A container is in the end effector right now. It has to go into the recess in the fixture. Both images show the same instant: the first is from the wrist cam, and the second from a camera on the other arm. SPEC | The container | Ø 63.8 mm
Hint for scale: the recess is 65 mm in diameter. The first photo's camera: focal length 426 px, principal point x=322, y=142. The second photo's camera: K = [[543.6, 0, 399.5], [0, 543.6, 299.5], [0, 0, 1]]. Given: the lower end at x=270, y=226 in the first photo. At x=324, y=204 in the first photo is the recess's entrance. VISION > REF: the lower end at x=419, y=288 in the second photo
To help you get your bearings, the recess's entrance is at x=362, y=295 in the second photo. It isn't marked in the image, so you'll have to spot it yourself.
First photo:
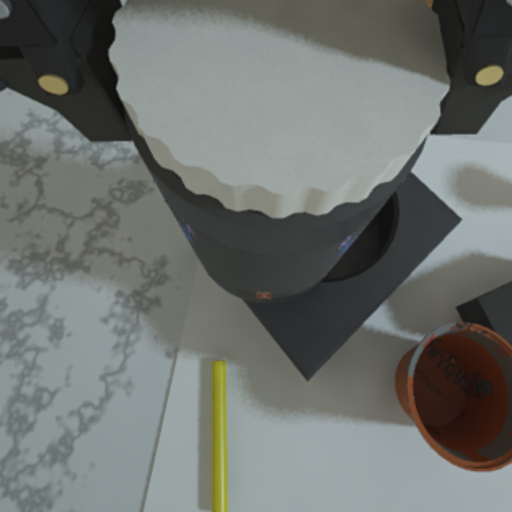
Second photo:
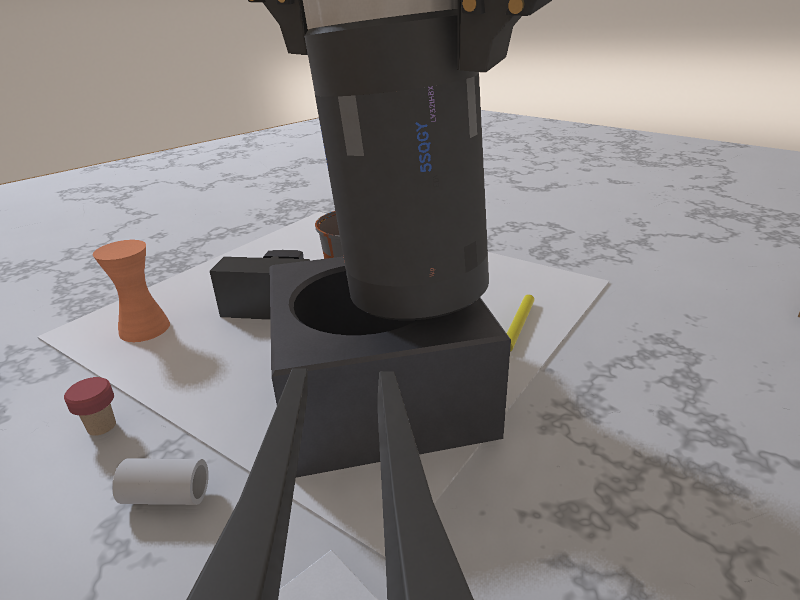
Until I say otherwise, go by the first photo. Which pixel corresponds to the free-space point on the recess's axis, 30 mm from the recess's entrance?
x=328, y=179
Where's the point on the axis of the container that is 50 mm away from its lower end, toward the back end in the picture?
x=274, y=184
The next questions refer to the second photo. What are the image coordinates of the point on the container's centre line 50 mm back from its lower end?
x=407, y=182
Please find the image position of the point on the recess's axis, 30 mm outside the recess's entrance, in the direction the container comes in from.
x=358, y=235
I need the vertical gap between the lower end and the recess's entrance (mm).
4 mm
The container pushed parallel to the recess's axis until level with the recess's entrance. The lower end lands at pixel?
x=419, y=295
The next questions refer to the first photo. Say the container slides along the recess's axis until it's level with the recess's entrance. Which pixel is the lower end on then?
x=270, y=228
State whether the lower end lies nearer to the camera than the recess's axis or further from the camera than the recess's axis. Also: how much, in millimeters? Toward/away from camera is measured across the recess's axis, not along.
Nearer, 10 mm
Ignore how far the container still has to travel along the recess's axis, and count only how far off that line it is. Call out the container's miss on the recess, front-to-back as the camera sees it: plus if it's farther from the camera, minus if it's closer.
-10 mm
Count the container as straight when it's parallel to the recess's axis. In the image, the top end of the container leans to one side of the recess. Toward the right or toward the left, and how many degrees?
Toward the right, 5°
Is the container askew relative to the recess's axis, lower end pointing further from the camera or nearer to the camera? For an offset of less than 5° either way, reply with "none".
none
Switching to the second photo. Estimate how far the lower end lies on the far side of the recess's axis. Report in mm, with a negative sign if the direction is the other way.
-3
